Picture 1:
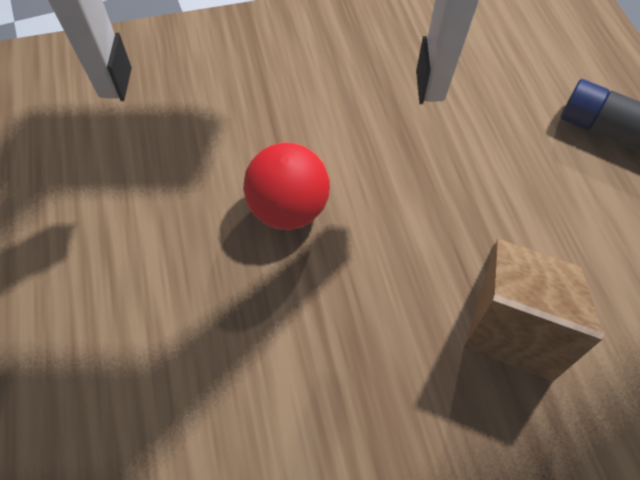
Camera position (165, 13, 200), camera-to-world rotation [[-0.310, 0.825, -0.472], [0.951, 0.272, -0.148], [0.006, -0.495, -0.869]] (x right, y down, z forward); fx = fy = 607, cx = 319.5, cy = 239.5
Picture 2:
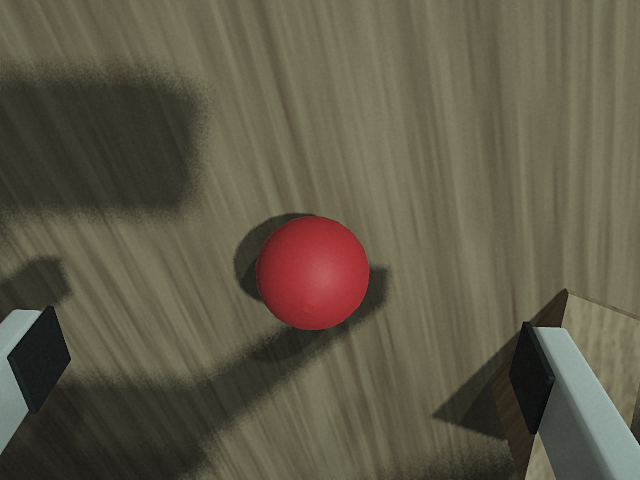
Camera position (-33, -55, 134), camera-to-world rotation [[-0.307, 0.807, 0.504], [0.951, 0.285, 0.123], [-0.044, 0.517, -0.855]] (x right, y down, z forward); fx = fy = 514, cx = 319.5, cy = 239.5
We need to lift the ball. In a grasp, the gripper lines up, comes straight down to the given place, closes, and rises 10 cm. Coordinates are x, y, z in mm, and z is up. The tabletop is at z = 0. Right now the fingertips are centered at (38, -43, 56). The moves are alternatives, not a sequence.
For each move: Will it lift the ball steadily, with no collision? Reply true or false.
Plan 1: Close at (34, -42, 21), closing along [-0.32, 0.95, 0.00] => false
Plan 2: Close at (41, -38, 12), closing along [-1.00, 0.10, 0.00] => true
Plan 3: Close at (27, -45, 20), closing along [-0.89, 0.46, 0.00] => false
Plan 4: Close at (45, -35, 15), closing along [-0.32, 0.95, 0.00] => true
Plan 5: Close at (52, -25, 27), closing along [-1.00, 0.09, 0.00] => false
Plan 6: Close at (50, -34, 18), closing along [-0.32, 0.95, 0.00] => true
